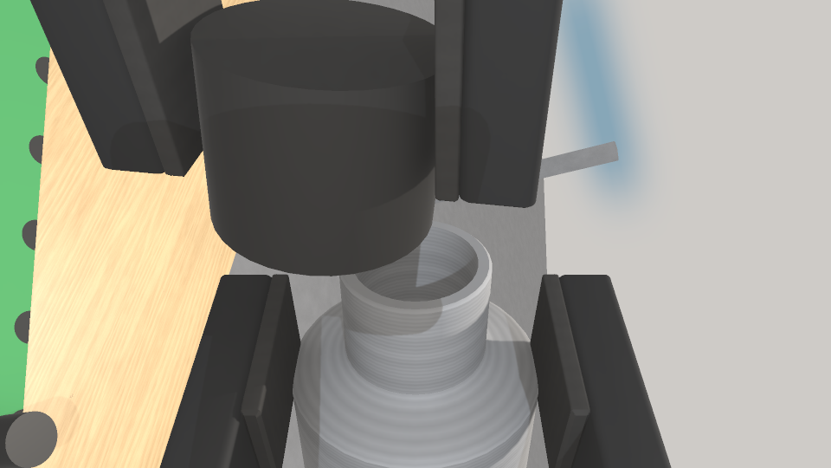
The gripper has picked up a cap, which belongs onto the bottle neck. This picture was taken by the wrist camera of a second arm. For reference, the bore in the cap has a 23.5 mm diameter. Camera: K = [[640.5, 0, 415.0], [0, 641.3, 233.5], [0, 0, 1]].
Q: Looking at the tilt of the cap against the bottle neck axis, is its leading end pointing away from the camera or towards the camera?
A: Away
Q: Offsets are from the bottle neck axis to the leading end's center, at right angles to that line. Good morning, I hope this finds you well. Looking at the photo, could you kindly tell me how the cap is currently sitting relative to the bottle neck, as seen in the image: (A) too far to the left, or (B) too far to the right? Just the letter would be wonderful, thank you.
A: A
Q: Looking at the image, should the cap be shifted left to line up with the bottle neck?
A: No
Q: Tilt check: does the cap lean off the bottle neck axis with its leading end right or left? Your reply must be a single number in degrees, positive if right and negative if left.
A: -5.2
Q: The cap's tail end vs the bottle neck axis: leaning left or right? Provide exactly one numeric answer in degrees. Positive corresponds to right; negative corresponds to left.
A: 5.2
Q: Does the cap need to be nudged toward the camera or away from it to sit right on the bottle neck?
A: Away from it
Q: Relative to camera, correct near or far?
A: Far
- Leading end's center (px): [324, 207]
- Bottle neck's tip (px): [415, 260]
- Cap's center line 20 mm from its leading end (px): [326, 51]
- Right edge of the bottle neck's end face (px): [488, 256]
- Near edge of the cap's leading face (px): [320, 277]
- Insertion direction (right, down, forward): [0.00, 0.82, 0.57]
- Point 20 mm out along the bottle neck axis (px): [415, 132]
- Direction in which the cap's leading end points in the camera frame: [-0.09, 0.81, 0.59]
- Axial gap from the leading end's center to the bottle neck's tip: 12.2 mm
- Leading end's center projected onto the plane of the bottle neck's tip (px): [331, 283]
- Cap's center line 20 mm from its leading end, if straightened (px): [309, 49]
